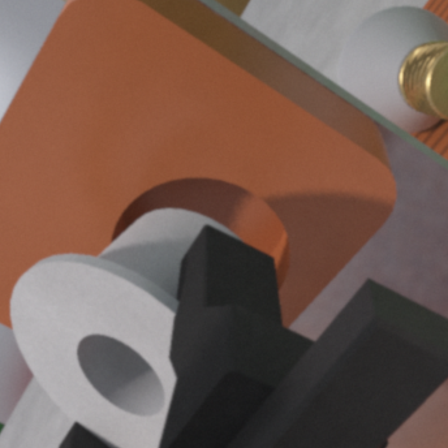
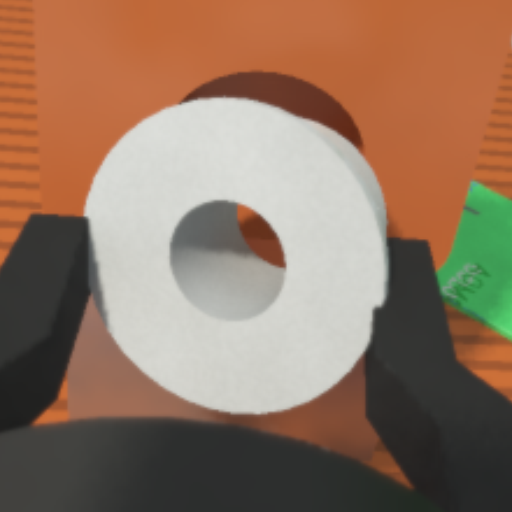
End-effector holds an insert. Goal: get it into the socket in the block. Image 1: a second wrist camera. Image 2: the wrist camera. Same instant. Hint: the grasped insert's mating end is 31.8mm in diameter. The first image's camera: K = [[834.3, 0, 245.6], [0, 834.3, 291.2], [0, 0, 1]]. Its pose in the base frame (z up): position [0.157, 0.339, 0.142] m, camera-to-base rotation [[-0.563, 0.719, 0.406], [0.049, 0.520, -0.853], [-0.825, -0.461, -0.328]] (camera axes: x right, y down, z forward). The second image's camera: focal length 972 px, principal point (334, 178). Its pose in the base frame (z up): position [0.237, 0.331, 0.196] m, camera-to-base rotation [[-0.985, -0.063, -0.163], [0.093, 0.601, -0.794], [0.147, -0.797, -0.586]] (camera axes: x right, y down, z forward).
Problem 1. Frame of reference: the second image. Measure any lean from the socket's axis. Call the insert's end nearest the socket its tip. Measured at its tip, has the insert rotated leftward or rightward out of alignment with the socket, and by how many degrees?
Rightward, 19°
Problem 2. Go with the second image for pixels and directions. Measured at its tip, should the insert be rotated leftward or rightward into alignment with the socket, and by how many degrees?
Leftward, 19°
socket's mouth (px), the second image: (262, 160)
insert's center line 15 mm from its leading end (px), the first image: (152, 340)
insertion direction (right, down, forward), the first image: [0.01, -0.59, 0.81]
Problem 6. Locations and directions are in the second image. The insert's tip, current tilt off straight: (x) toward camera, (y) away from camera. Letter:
y
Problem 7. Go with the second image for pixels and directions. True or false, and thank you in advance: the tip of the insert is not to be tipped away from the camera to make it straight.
True
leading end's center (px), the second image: (287, 217)
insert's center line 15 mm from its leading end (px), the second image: (251, 243)
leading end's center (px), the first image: (200, 287)
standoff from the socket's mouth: 17.0 mm
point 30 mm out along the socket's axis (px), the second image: (248, 280)
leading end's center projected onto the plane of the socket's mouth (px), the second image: (292, 154)
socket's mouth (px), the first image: (200, 256)
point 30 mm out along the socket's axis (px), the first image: (190, 358)
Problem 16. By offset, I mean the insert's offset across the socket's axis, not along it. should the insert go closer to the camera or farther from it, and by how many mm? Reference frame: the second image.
farther from the camera, 1.8 mm
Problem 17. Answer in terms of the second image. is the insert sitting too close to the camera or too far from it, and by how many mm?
too close to the camera, 1.8 mm
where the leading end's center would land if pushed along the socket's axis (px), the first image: (205, 234)
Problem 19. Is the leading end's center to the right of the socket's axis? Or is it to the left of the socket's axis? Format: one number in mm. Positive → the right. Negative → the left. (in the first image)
0.5
